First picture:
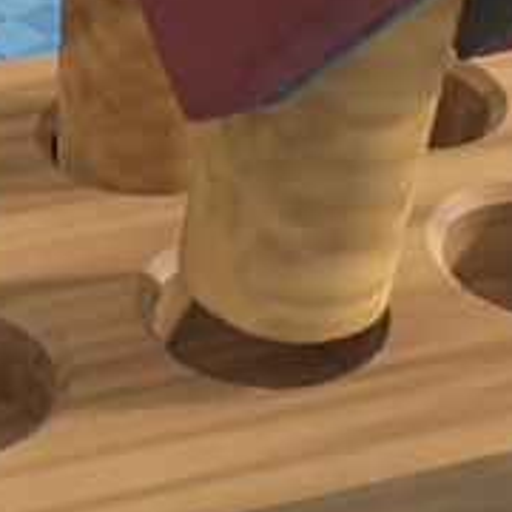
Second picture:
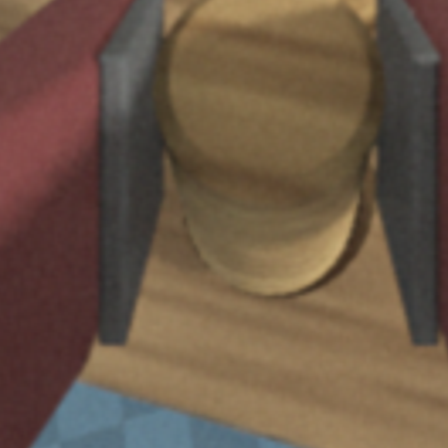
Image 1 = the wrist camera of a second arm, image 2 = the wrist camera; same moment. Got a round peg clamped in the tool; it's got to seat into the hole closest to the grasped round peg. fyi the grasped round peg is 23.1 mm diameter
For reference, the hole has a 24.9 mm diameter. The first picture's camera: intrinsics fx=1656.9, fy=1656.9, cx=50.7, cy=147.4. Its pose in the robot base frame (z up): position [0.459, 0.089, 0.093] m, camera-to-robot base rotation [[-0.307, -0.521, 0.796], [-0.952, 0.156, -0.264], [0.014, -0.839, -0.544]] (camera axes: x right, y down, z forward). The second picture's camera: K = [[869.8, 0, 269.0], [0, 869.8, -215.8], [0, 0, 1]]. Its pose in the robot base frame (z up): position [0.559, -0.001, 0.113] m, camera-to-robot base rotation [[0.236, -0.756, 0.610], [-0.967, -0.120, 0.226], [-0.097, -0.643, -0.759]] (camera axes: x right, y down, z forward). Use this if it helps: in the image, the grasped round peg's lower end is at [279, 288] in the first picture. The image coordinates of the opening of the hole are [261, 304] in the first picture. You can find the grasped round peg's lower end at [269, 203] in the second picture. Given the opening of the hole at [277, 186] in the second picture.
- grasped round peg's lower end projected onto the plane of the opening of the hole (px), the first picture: [275, 323]
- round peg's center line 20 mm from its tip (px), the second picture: [269, 159]
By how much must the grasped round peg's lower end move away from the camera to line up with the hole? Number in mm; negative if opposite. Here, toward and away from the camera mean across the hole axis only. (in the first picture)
3.1
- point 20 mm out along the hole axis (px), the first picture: [277, 156]
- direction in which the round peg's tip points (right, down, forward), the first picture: [-0.10, 0.86, 0.51]
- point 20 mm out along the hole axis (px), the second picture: [264, 142]
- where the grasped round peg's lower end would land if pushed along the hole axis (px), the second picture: [272, 212]
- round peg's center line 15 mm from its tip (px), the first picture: [303, 172]
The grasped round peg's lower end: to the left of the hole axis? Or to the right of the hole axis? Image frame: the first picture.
right
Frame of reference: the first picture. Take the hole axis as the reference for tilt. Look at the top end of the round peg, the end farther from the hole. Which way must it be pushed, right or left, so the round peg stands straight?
Left
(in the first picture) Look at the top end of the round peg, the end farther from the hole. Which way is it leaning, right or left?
Right
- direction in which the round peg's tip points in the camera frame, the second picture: [0.00, 0.64, 0.77]
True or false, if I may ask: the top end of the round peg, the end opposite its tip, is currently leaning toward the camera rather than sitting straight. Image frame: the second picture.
True
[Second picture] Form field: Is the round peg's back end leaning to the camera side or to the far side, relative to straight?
The back end leans 2° to the camera side.
